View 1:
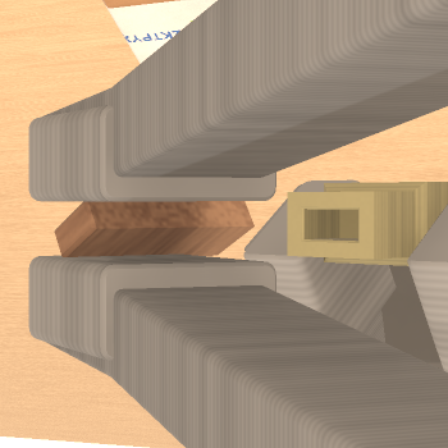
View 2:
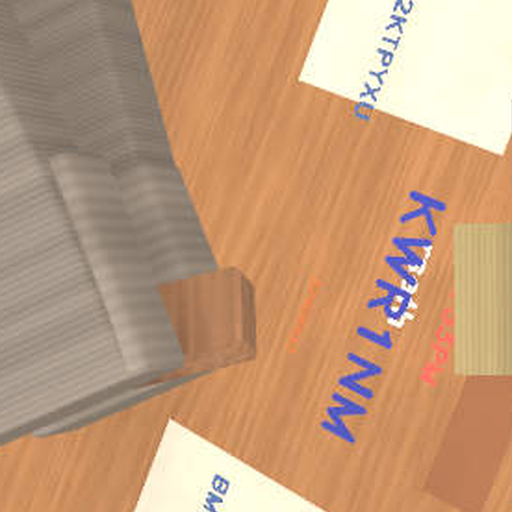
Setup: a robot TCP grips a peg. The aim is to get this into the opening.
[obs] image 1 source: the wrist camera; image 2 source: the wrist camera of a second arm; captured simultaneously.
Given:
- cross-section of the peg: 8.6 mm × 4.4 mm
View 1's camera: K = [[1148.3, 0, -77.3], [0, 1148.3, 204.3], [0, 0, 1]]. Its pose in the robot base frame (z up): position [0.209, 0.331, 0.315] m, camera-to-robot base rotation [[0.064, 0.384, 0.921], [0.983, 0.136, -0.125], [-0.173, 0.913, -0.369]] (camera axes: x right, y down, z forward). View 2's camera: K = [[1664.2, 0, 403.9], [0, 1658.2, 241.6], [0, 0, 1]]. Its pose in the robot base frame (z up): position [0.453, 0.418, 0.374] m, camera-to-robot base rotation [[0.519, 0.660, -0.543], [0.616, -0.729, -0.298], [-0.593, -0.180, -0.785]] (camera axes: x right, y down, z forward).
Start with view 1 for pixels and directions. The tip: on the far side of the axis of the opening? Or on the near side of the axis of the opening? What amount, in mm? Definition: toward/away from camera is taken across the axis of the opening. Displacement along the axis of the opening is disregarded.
Far side, 1.5 mm
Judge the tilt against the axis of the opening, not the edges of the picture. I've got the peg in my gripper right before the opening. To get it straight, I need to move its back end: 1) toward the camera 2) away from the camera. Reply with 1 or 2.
1
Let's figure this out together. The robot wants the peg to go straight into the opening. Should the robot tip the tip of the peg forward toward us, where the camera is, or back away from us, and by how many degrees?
Back away from us, 14 degrees.
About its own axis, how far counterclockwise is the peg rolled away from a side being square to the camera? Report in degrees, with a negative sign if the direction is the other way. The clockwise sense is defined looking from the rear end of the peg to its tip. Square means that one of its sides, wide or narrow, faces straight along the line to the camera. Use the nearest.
28
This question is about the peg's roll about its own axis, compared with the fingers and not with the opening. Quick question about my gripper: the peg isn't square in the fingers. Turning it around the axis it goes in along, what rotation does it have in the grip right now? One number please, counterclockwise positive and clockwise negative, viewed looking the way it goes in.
29°
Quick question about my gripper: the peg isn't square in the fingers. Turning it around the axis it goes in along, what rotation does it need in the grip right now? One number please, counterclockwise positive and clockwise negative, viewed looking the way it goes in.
-29°
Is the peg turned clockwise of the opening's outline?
No.
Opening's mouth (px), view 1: [329, 224]
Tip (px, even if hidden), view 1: [233, 227]
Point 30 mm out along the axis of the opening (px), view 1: [207, 228]
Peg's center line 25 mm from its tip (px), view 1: [82, 229]
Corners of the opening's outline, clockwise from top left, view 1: [302, 208], [357, 209], [357, 241], [302, 239]
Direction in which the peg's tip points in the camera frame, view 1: [0.90, 0.00, 0.44]
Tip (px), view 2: [248, 311]
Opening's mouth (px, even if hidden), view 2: [465, 297]
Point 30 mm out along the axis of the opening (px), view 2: [175, 296]
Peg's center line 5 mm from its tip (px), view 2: [203, 323]
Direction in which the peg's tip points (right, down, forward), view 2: [0.94, -0.24, -0.25]
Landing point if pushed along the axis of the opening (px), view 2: [465, 312]
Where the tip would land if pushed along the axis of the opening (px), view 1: [320, 224]
